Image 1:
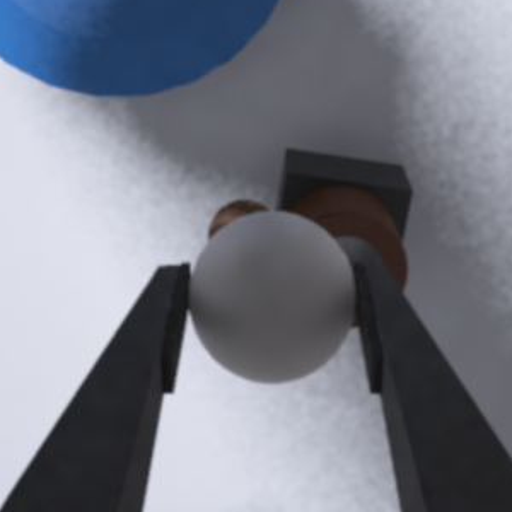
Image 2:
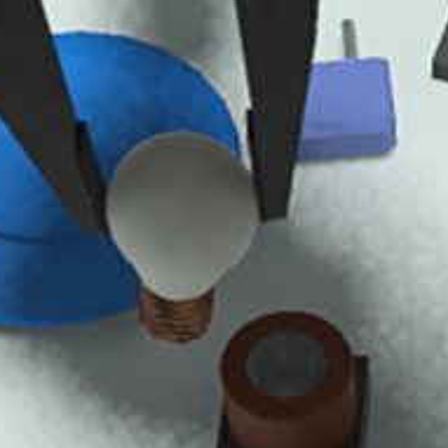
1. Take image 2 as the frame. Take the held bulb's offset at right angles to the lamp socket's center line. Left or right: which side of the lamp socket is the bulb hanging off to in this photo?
left
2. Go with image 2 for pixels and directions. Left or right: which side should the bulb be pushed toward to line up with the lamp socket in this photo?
right
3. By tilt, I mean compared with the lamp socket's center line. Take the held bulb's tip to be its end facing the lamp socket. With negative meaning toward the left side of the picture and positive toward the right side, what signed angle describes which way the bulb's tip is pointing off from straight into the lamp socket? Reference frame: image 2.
-11°
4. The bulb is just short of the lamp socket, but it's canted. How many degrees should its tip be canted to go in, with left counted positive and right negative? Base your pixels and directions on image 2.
-11°
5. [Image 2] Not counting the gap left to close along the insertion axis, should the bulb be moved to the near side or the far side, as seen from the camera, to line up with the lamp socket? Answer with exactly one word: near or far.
near
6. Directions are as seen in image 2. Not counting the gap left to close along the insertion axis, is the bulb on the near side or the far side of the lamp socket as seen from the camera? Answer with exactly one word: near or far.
far
